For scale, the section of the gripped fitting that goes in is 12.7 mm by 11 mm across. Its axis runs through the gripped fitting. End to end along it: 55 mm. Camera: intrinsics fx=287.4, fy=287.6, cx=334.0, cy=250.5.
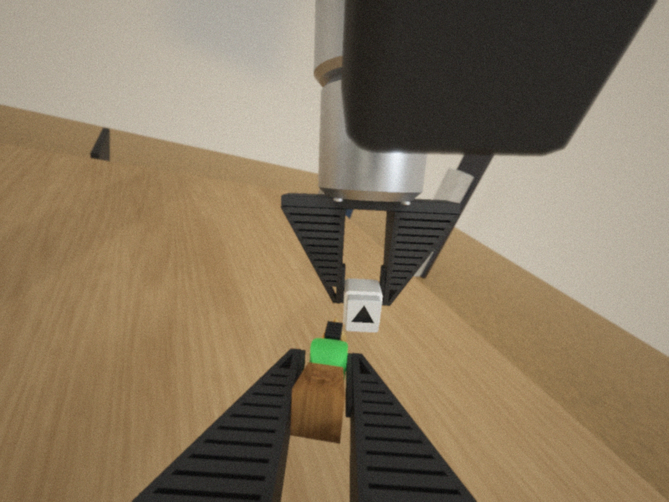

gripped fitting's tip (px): [335, 328]
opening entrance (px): [363, 316]
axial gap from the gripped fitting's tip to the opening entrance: 11.4 mm
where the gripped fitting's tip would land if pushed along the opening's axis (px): [335, 316]
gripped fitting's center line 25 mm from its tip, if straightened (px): [334, 364]
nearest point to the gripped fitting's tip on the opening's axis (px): [364, 329]
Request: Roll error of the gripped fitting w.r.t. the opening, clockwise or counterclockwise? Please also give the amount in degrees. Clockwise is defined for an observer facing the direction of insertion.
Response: 1.5° clockwise
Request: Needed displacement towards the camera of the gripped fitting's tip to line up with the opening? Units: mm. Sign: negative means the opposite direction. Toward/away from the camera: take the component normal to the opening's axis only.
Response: -1.0
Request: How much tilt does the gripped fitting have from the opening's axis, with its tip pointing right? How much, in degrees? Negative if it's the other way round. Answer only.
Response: +5.2
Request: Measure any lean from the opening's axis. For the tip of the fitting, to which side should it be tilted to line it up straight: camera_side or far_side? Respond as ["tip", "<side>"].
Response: ["tip", "camera_side"]
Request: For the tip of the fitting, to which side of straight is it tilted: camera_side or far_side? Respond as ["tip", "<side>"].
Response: ["tip", "far_side"]
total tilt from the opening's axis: 7.2°
